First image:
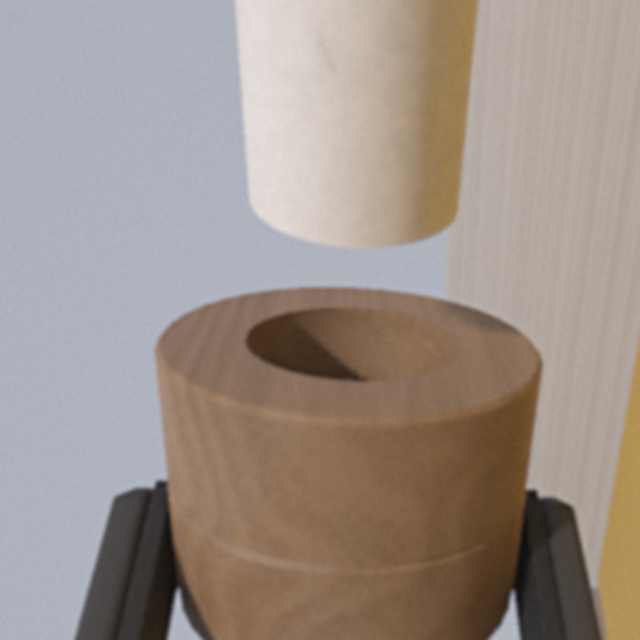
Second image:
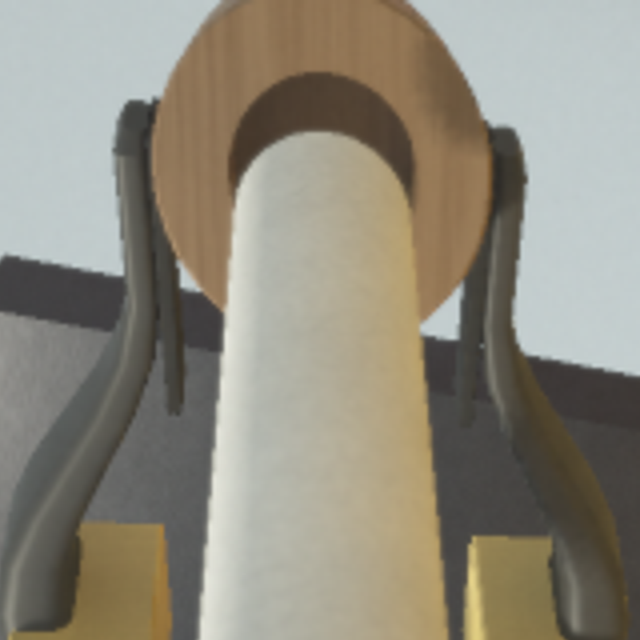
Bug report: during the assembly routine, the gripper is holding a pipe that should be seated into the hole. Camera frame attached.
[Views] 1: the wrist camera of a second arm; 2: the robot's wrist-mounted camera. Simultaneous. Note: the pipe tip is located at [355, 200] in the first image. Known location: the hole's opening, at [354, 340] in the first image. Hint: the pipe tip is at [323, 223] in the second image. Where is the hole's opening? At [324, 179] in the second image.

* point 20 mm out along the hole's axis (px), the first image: [359, 64]
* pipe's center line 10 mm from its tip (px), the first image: [357, 50]
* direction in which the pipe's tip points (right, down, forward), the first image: [-0.10, 0.74, 0.67]
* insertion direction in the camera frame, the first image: [-0.08, 0.87, 0.49]
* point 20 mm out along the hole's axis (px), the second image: [325, 220]
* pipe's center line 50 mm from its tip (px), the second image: [324, 547]
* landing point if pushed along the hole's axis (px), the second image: [322, 199]
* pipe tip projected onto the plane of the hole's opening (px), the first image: [352, 348]
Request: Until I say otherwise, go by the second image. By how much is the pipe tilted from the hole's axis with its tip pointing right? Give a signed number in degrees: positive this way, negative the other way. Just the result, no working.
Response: 1
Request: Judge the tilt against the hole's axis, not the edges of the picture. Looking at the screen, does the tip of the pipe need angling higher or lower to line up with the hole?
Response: Lower
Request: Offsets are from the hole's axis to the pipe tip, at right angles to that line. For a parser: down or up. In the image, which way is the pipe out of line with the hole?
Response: down
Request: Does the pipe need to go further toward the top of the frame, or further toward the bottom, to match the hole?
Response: Further toward the top
